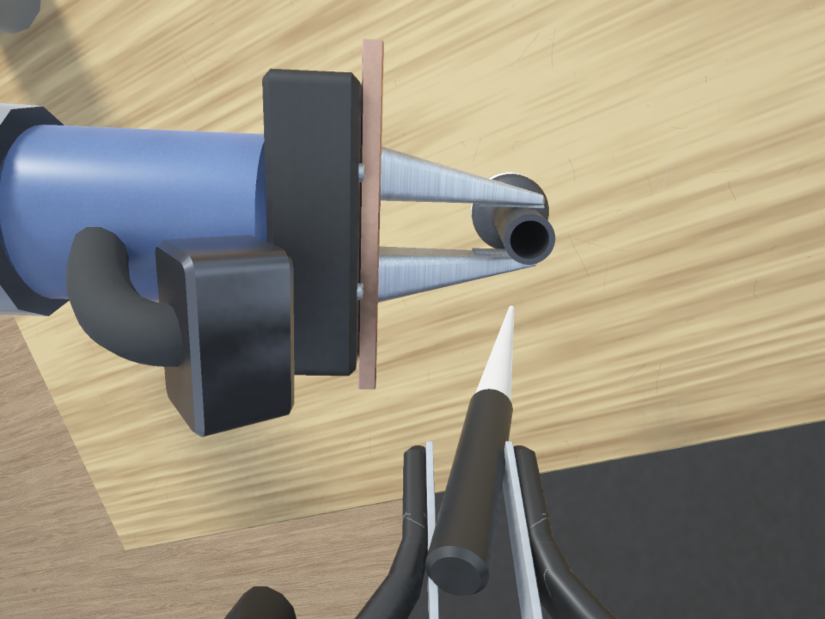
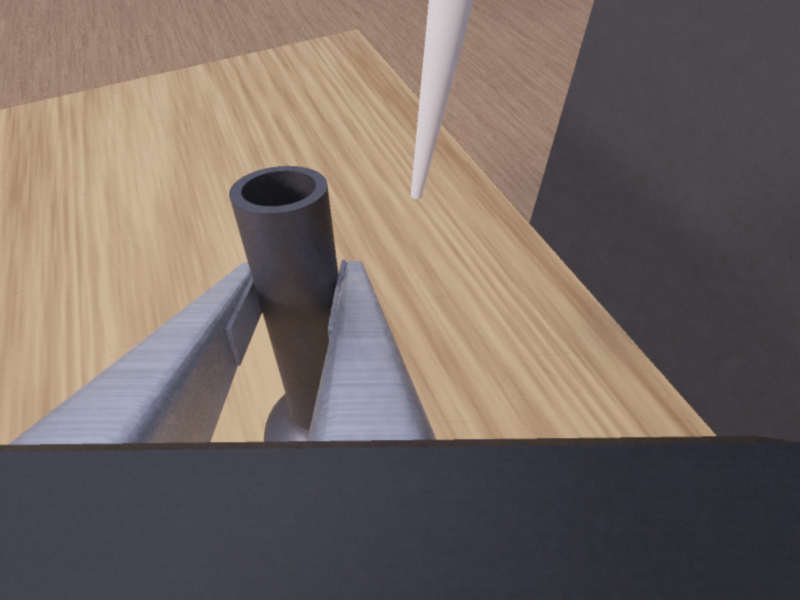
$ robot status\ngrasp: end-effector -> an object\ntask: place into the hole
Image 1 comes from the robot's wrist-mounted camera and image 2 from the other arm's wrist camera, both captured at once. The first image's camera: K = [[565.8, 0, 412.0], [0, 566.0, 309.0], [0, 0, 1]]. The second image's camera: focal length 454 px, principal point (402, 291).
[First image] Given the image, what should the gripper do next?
Tilt the object's rear end 9° to the right and 7° toward the top of the picture, pivoting on its tip. Shift the object 4 mm to the right and 21 mm toward the top of the picture. Then guide it straight in.
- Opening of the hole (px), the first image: (529, 239)
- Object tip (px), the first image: (511, 308)
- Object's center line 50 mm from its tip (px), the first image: (493, 394)
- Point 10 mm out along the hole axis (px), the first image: (533, 245)
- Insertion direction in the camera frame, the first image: [0.08, -0.28, 0.96]
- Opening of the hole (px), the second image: (278, 187)
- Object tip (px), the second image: (416, 195)
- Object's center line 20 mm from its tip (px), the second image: (441, 53)
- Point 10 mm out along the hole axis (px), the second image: (265, 121)
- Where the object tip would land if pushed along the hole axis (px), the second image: (416, 197)
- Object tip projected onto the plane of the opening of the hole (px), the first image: (511, 308)
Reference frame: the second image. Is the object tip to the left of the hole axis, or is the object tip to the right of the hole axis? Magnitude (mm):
Right, 20 mm
